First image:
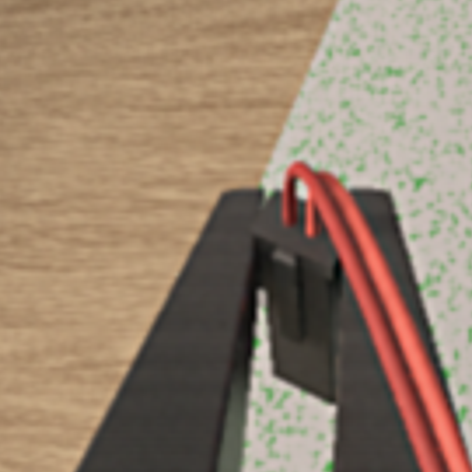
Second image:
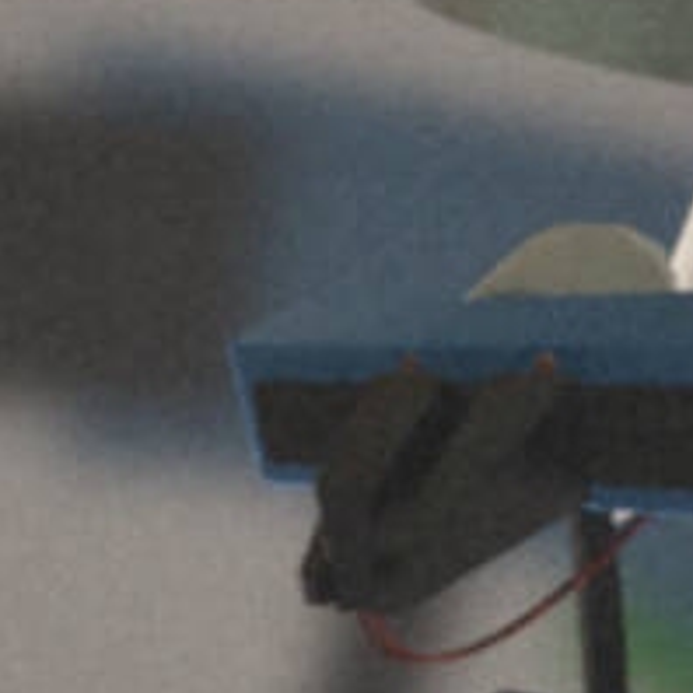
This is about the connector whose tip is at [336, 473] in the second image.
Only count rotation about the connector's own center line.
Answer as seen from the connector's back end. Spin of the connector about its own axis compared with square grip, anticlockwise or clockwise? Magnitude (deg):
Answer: Clockwise, 24°

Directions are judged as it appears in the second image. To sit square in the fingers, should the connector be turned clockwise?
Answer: Yes

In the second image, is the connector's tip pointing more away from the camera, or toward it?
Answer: Toward

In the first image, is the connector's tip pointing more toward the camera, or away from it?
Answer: Away
